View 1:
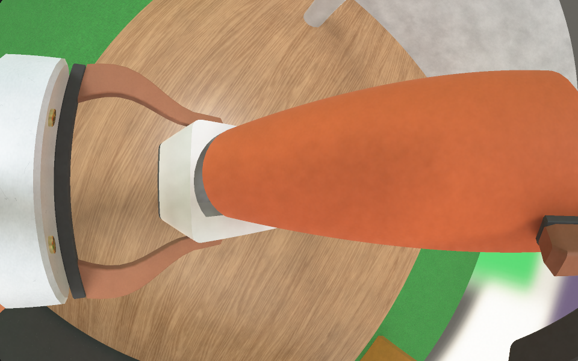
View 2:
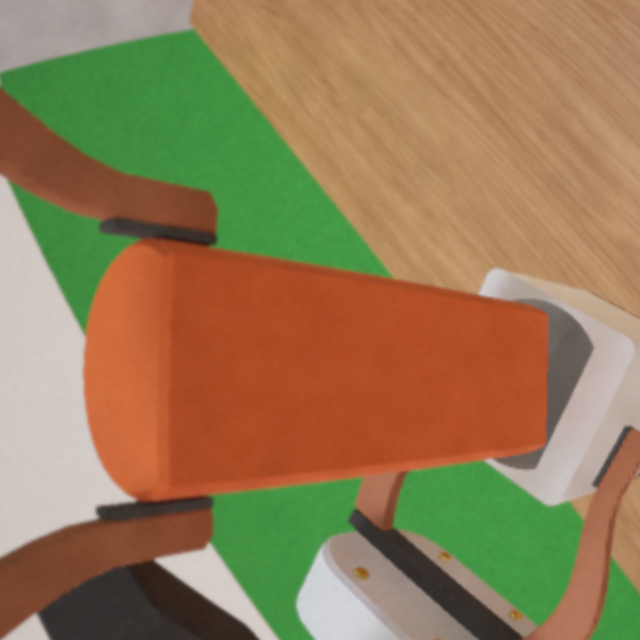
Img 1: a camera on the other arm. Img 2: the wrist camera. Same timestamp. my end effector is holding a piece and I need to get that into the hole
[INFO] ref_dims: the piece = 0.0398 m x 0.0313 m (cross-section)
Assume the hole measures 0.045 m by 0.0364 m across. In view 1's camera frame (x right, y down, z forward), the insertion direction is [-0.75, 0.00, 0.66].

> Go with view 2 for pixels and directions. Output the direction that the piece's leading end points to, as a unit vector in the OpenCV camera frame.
[0.63, 0.02, 0.78]
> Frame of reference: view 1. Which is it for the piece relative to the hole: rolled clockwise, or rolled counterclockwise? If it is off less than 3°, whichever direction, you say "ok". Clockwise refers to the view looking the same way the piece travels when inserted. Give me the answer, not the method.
counterclockwise
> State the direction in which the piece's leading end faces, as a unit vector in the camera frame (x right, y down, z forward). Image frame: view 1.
[-0.75, 0.01, 0.66]
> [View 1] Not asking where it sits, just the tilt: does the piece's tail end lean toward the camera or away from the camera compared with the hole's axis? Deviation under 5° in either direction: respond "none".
none
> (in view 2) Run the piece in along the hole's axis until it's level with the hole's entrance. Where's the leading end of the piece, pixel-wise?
(513, 378)
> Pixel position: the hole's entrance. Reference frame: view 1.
(241, 181)
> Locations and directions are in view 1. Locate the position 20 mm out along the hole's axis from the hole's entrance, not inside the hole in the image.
(273, 181)
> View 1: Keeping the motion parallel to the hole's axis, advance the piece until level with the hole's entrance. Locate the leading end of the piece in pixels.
(241, 173)
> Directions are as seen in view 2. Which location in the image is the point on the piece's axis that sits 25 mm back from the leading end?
(454, 377)
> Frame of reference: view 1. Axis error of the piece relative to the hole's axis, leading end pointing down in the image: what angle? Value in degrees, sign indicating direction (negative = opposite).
1
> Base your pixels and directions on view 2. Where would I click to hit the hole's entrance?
(523, 384)
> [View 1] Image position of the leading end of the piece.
(243, 173)
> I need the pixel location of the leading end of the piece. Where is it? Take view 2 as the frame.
(511, 378)
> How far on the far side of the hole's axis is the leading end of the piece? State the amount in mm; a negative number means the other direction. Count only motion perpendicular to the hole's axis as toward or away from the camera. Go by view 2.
2.8
